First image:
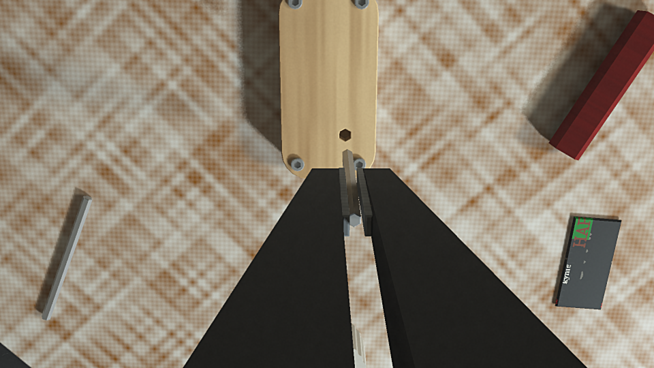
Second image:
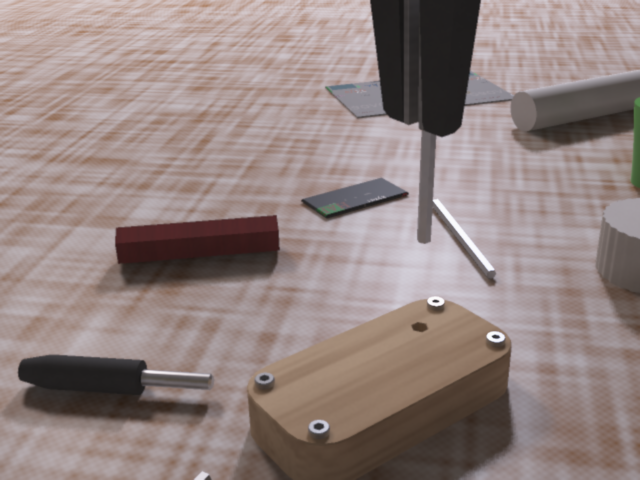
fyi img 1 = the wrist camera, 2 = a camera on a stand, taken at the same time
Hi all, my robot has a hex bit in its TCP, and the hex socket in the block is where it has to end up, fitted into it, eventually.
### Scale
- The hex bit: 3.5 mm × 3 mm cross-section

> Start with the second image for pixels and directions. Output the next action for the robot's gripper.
It's lined up and straight, so guide it straight in.
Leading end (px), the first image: [347, 154]
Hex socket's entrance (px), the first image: [345, 135]
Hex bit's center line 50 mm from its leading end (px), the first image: [353, 214]
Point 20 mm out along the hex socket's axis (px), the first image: [346, 150]
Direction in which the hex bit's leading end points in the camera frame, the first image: [0.00, -0.31, 0.95]
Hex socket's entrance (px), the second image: [419, 327]
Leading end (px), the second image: [423, 241]
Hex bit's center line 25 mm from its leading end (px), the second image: [428, 141]
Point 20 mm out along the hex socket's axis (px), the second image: [422, 256]
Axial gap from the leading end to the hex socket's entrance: 24.1 mm
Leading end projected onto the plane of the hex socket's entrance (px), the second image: [420, 326]
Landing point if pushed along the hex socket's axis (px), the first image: [345, 135]
